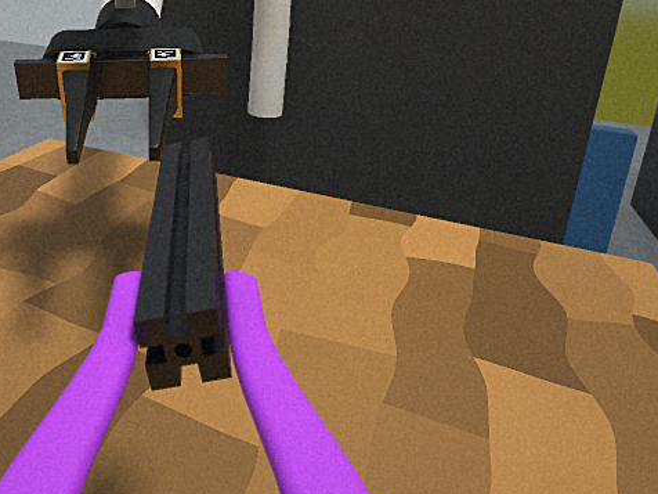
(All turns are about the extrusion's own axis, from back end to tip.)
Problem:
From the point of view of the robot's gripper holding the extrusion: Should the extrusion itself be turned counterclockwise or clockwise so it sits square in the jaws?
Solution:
clockwise
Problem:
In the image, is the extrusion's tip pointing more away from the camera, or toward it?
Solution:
away
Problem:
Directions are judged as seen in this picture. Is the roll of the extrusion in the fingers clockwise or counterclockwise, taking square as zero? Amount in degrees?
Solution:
counterclockwise, 12°
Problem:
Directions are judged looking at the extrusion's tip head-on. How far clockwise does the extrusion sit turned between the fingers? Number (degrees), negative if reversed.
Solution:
12
